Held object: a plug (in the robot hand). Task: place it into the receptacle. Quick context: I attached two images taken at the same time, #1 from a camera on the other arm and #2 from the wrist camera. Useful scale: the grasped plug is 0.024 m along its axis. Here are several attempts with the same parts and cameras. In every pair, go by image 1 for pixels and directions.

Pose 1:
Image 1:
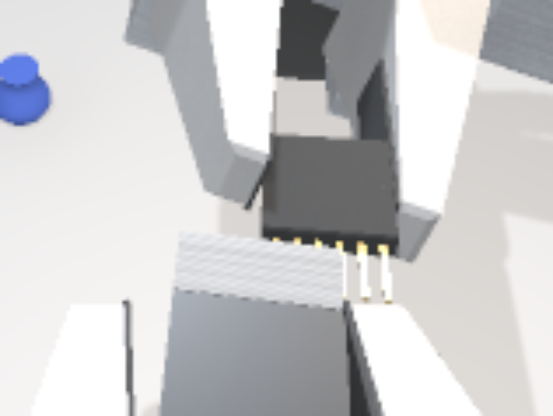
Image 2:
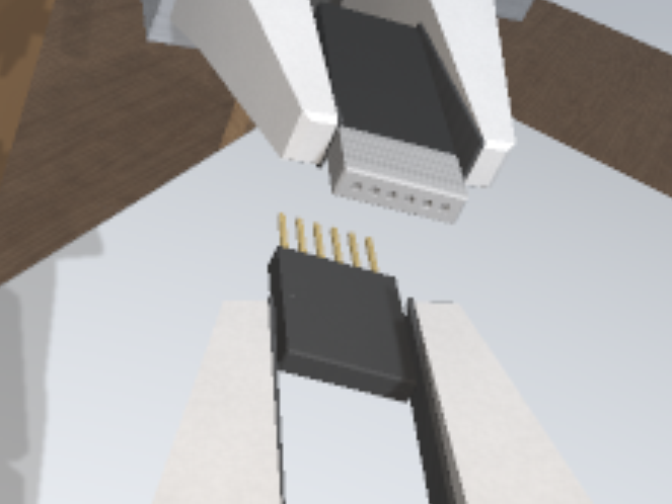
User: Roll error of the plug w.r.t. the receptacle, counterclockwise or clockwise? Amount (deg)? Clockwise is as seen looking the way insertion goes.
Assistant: Clockwise, 3°
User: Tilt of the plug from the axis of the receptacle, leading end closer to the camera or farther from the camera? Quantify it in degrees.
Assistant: Farther, 2°
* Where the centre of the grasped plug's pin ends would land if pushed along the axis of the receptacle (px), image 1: (332, 307)

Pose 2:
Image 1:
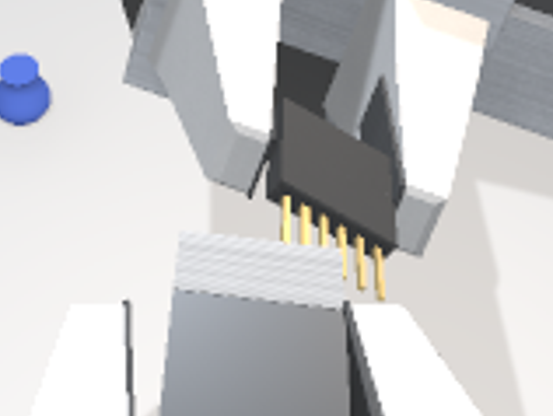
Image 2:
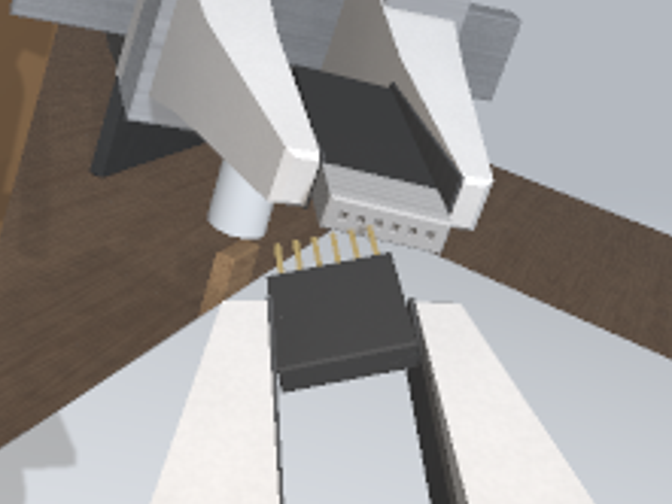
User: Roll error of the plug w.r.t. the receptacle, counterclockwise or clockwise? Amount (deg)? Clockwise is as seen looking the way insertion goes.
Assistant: Counterclockwise, 28°
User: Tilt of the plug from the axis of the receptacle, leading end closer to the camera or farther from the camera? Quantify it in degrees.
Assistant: Closer, 2°
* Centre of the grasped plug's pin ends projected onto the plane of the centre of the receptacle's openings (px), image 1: (333, 282)

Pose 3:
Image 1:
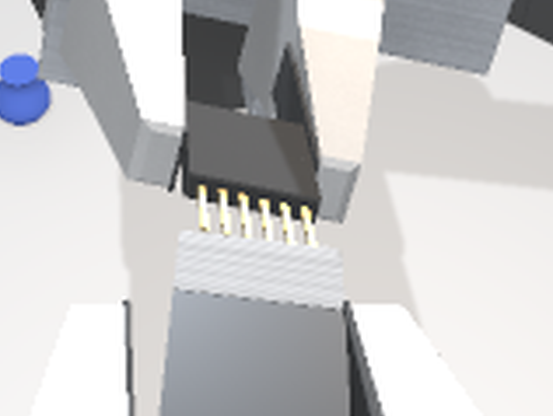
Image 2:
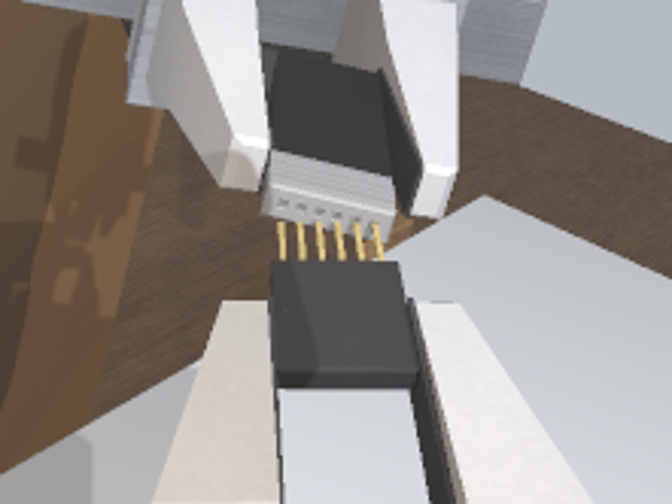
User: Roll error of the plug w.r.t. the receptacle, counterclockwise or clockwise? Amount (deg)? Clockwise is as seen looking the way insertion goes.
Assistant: Counterclockwise, 11°
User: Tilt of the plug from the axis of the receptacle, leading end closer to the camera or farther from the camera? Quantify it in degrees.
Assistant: Closer, 7°
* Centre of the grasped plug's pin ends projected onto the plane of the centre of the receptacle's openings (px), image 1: (258, 254)

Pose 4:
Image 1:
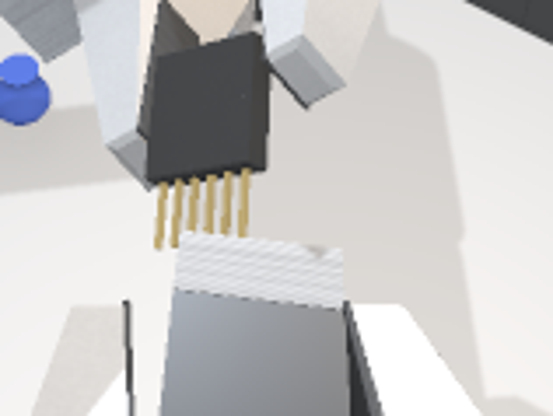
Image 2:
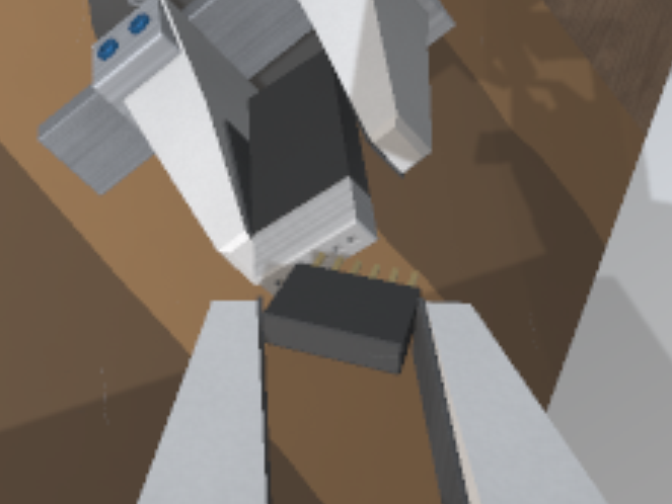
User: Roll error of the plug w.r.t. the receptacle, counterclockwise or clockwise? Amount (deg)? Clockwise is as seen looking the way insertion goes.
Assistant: Clockwise, 40°
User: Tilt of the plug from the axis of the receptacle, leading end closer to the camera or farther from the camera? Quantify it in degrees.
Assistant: Farther, 30°
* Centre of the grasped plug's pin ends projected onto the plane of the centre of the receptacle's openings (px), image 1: (197, 263)
